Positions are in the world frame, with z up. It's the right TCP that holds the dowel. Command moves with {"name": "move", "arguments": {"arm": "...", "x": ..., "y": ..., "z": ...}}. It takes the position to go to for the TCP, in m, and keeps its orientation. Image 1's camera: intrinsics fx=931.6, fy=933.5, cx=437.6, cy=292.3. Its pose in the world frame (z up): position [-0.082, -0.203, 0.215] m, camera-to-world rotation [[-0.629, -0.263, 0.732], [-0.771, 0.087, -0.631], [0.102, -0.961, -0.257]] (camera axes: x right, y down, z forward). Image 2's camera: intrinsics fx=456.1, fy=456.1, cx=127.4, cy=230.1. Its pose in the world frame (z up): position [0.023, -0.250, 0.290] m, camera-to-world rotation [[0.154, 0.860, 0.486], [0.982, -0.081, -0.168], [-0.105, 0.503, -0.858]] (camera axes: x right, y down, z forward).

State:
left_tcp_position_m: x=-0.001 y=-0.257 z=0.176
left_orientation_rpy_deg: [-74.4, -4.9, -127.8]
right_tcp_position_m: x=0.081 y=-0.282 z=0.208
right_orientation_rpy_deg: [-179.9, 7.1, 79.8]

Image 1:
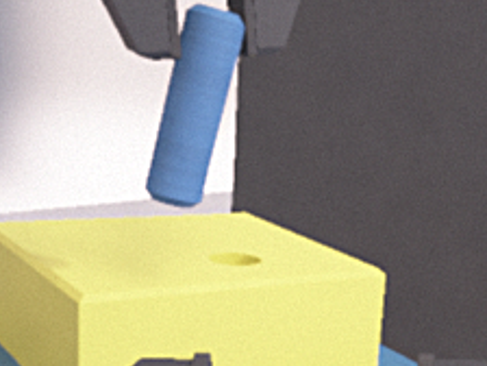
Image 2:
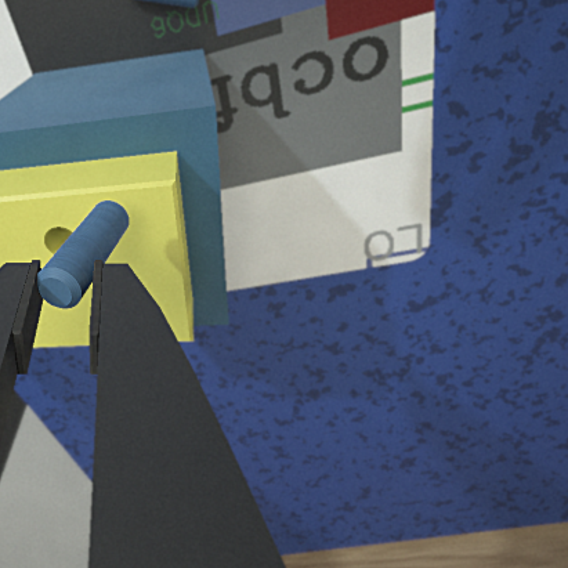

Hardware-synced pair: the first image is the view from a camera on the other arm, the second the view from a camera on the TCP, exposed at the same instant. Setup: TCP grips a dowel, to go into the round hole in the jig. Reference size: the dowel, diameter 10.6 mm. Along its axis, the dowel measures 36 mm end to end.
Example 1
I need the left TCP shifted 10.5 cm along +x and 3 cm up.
{"name": "move", "arguments": {"arm": "left", "x": 0.104, "y": -0.257, "z": 0.206}}
